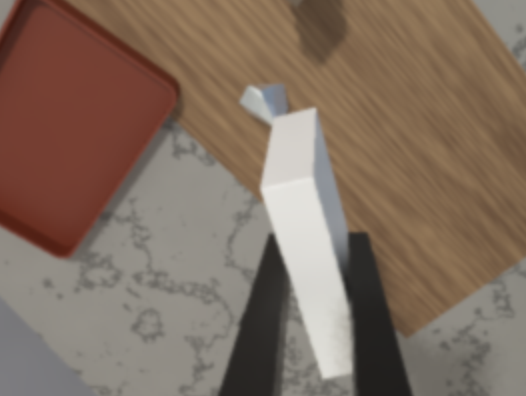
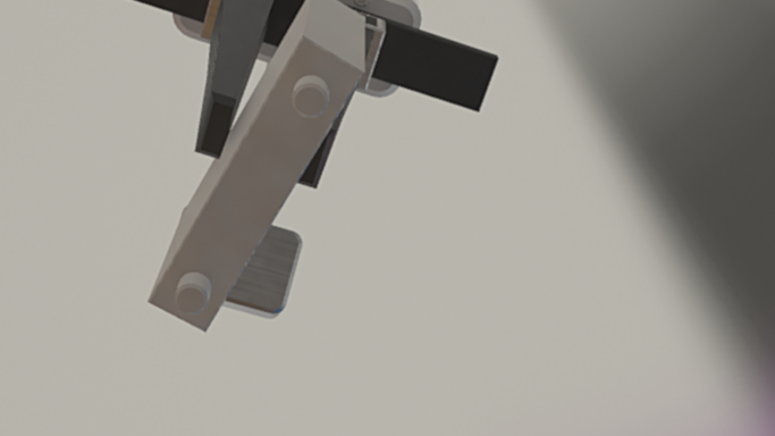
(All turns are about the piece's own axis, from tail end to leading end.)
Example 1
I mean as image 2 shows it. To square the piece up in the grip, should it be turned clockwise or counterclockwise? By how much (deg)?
counterclockwise, 13°
